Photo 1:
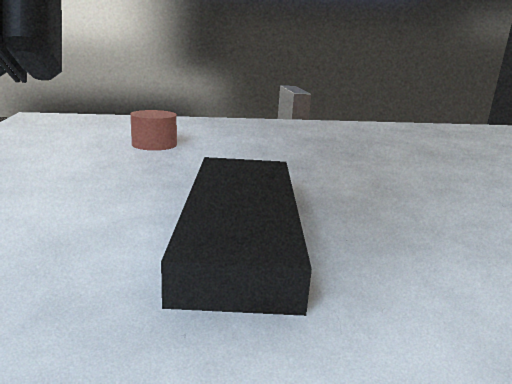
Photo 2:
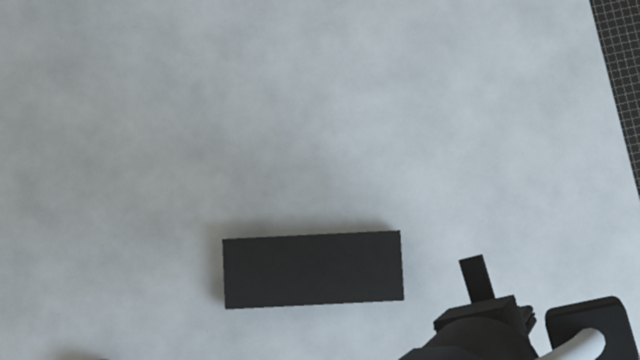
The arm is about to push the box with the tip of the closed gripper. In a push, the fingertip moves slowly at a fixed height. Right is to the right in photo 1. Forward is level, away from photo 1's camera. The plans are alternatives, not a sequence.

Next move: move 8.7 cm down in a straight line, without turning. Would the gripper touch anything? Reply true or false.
false

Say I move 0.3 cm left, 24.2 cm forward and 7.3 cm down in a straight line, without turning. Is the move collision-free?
Yes

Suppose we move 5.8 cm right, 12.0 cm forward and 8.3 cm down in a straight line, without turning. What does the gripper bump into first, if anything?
The box

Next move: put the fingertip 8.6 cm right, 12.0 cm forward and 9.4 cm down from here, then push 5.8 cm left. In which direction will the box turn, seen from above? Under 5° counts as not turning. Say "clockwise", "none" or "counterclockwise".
clockwise

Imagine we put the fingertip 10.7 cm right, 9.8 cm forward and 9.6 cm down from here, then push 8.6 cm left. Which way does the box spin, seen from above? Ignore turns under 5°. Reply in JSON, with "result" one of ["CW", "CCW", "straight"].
{"result": "CW"}

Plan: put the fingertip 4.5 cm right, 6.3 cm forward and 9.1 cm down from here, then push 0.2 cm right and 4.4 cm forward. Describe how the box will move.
It slides along with almost no turn.
